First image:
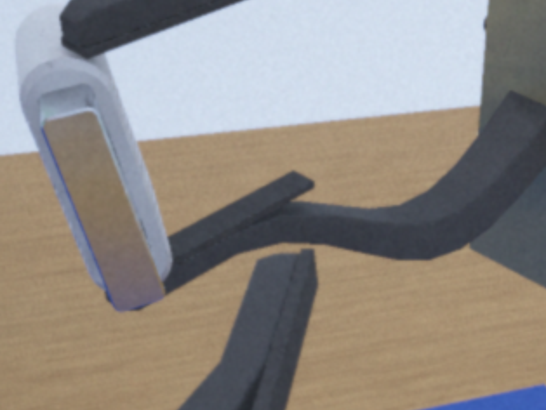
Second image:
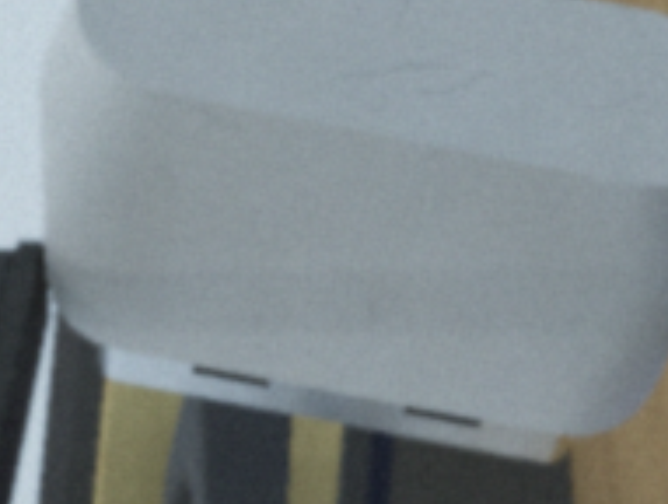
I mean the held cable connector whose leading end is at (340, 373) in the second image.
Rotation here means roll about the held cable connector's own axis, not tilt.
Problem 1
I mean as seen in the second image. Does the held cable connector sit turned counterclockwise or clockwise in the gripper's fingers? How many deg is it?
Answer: clockwise, 10.3 degrees
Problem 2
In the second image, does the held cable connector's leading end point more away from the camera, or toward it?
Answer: away
